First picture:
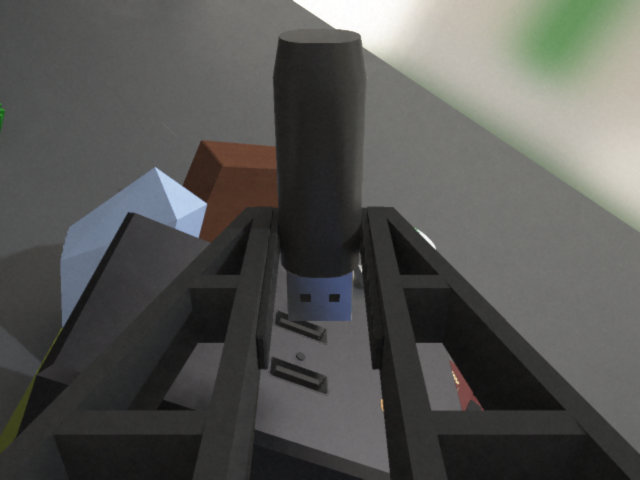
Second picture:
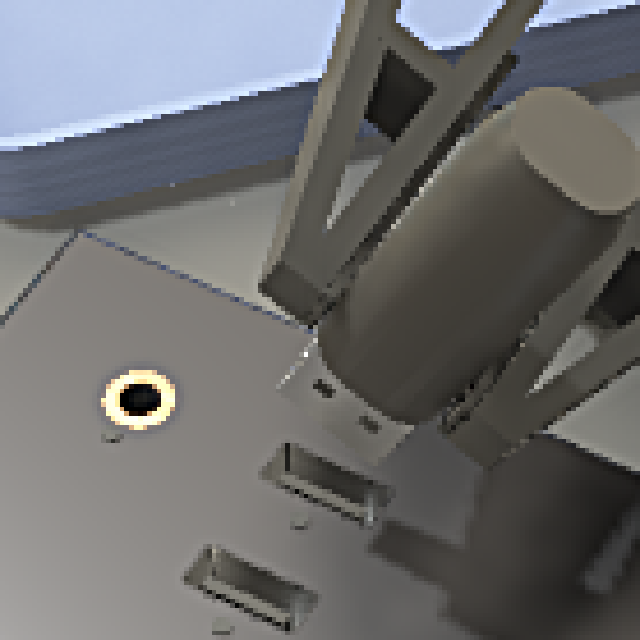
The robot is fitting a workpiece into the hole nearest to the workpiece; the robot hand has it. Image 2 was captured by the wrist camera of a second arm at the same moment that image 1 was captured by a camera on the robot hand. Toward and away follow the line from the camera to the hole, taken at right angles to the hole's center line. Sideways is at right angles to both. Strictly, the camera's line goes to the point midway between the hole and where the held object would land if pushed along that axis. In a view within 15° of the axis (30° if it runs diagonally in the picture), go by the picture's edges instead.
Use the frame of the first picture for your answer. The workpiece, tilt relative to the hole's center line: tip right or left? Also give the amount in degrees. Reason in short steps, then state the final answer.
Tip at [320, 314]
50 mm back along its center line: [320, 46]
If it were straight, that would be at [466, 81]
The difference has a component of 138.3 px left
At about 6.71 px/mm, that's 138.3 / 6.71 = 20.6 mm
Its top leans asin(20.6 / 50) = 24° that way, so its tip points right
Answer: 24 deg right
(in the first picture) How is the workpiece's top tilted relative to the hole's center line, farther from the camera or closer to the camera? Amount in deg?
10 deg closer
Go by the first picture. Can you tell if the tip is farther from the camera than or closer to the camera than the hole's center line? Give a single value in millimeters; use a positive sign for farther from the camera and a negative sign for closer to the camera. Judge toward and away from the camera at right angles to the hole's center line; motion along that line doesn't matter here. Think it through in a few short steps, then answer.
The first picture: tip at [320, 314], hole at [299, 375]
The second picture: tip at [336, 414], hole at [326, 483]
Let g be the gap along the axis, d the offset away from the first picture's camera, and s the offset to the right in the first picture
s ≈ -3.1 mm
In the first picture it looks 11.6 mm out along the axis: 0.76 g + 0.65 d + 0.01 s = 11.6
In the second picture it looks 6.6 mm out along the axis: 0.6 g - 0.48 d + 0.64 s = 6.6
Solving: g = 14.8 mm, d = 0.6 mm
Answer: +0.6
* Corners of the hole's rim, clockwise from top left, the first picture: [271, 356], [327, 376], [327, 395], [269, 374]
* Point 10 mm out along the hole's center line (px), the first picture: [321, 342]
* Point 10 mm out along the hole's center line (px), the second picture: [323, 422]
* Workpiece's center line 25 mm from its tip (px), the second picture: [441, 299]
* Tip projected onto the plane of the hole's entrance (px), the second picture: [340, 506]
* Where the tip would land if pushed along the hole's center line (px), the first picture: [287, 365]
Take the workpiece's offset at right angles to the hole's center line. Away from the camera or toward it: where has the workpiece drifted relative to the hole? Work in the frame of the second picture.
Toward it
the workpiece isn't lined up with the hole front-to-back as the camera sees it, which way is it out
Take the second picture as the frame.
forward, toward the camera
